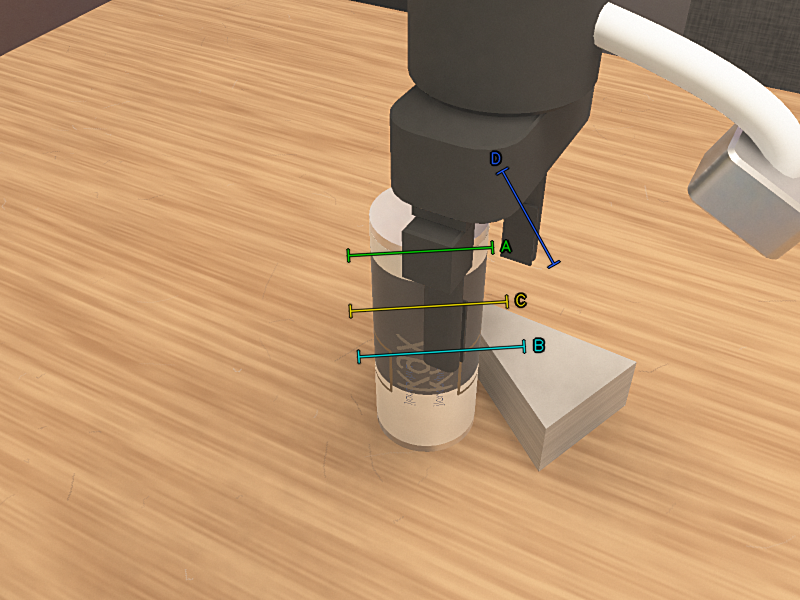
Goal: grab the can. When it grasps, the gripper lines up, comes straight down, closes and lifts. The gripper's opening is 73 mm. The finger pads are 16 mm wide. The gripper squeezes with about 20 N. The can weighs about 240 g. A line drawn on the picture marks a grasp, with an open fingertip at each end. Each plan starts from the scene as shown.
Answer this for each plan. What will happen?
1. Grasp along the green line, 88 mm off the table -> A finger catches its edge, and pushes it aside.
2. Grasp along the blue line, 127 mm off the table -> The fingers miss it, and close on air.
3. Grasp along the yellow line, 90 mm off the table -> It's held firmly, and lifts cleanly.
